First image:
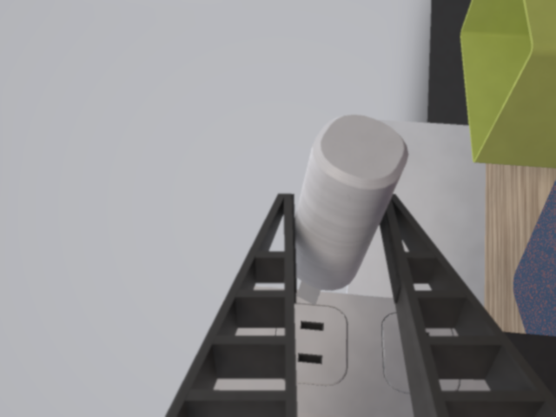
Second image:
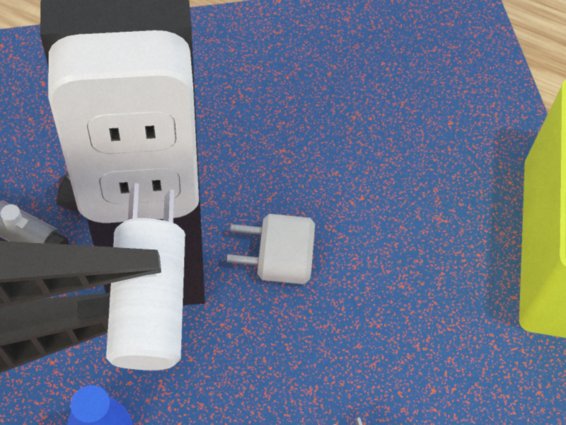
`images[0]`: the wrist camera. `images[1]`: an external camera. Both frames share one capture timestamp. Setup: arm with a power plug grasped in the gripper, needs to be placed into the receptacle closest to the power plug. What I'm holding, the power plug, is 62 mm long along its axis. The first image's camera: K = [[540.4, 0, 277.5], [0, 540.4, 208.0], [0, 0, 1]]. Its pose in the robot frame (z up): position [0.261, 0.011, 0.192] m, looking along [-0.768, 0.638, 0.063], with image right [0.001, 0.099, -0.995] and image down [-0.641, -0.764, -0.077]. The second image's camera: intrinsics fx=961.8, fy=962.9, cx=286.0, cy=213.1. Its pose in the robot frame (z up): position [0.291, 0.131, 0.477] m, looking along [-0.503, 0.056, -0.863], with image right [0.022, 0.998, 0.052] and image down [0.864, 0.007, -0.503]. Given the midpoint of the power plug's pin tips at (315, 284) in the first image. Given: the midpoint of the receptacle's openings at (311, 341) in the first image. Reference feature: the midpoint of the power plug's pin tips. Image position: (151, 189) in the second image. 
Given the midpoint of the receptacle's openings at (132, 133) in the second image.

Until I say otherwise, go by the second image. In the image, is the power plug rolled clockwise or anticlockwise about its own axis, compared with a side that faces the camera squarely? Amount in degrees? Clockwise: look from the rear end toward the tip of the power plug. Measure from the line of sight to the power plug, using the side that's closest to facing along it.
Clockwise, 16 deg
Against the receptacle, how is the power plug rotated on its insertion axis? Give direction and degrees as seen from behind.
Clockwise 21°
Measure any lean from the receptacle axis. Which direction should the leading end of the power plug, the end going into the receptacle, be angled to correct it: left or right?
left
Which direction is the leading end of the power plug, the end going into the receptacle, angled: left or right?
right
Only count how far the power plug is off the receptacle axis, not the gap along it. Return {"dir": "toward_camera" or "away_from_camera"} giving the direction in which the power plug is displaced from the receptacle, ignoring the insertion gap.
{"dir": "toward_camera"}
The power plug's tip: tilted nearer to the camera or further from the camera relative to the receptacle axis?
Nearer
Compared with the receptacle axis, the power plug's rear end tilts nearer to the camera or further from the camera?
Further
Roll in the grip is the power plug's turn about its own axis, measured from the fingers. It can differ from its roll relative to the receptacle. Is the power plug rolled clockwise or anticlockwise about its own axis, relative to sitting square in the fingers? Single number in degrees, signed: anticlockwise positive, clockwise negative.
-27
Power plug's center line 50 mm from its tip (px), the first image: (351, 179)
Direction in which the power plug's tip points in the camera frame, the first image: [-0.12, 0.62, 0.77]
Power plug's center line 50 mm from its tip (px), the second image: (145, 327)
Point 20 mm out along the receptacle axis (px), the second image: (134, 180)
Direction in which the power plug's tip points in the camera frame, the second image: [-0.01, -0.92, 0.39]
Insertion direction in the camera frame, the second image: [-0.11, -0.86, 0.50]
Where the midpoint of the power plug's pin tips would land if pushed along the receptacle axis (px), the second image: (148, 131)
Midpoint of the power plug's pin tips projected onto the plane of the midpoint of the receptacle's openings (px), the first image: (311, 326)
